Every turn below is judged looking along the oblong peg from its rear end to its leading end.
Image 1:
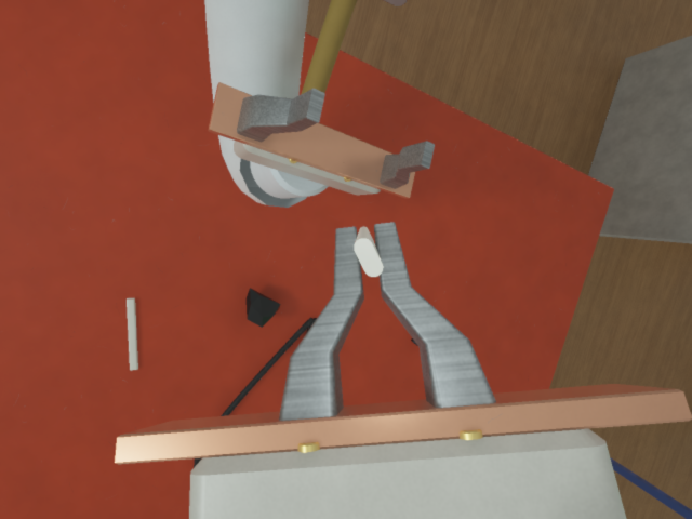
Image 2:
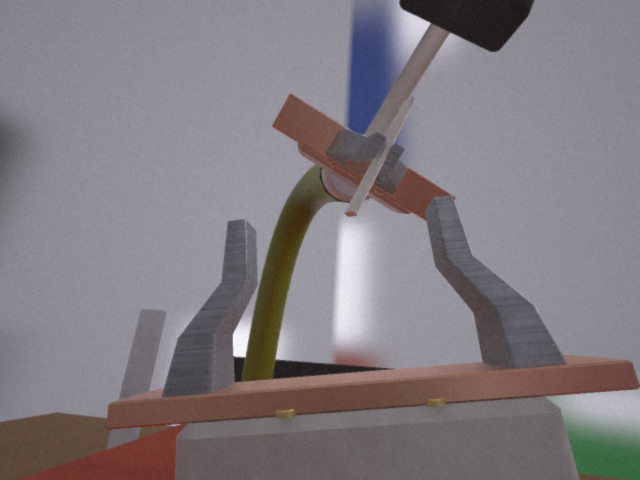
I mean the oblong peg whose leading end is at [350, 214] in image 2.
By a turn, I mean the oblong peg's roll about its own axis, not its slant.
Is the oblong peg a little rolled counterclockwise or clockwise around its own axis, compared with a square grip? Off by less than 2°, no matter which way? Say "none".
Counterclockwise
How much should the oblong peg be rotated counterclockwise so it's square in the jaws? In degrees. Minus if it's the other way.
-21
